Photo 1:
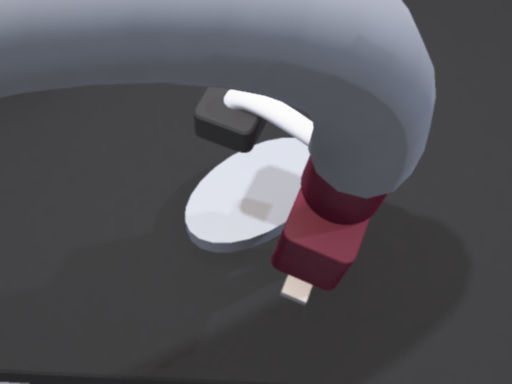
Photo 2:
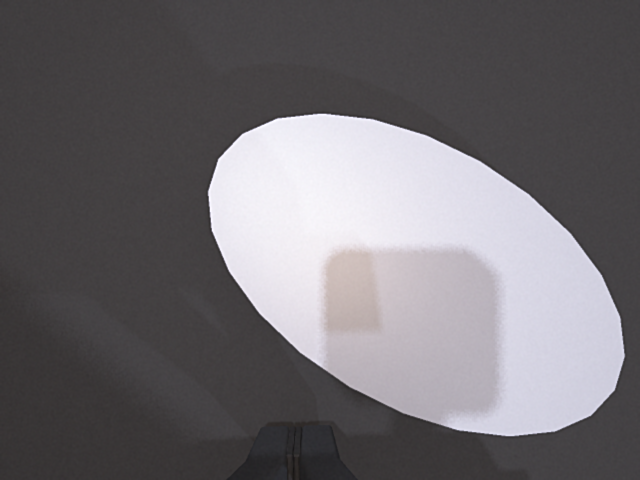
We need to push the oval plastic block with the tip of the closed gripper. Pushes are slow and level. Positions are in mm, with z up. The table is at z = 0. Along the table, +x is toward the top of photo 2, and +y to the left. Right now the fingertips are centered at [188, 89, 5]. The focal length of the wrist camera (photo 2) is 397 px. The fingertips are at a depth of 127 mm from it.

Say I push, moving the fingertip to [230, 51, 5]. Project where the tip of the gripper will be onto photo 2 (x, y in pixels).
[414, 315]

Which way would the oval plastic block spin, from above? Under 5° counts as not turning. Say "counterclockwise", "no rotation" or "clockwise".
counterclockwise
